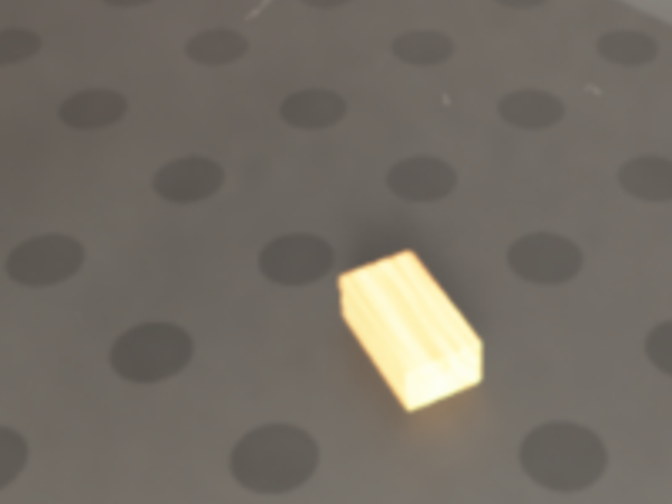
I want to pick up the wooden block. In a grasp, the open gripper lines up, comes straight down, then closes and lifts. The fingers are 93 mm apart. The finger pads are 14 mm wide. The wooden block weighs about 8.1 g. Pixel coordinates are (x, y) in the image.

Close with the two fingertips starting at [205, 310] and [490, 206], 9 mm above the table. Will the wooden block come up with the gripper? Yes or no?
No
